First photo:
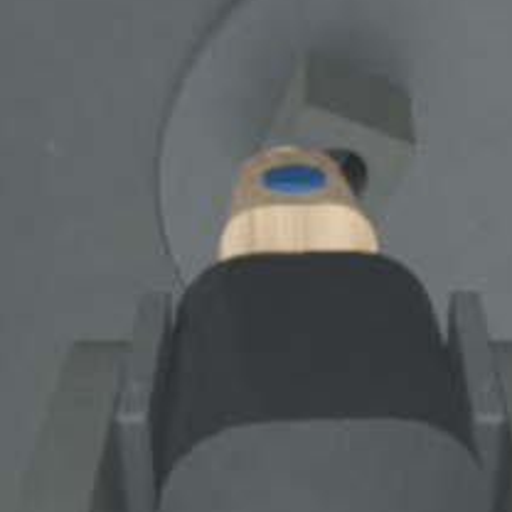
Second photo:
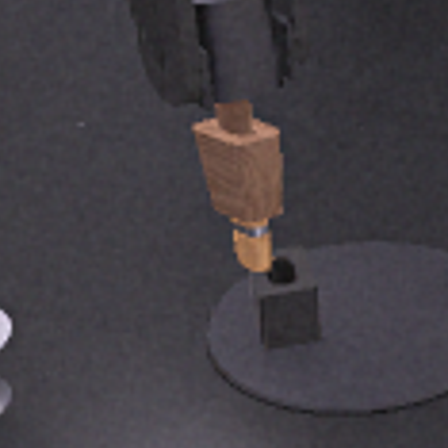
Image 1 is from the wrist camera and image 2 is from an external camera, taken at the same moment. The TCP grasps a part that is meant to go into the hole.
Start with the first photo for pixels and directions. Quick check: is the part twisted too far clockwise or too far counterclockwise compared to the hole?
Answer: counterclockwise
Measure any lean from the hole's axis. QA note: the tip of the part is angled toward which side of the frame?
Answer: Left
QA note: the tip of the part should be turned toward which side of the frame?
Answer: Right
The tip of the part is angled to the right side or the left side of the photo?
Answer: It is angled to the left side.
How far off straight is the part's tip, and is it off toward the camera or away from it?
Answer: 10°, away from the camera
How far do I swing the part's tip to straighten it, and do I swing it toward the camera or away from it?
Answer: 10°, toward the camera
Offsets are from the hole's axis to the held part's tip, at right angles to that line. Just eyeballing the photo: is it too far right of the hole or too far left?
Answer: It's too far left.
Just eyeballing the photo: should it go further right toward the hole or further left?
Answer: It should go further right.
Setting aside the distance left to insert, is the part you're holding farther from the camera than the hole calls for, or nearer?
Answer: Nearer
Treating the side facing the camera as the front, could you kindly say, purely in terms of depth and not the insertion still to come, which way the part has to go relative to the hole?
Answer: Toward the back
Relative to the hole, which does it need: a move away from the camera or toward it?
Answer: away
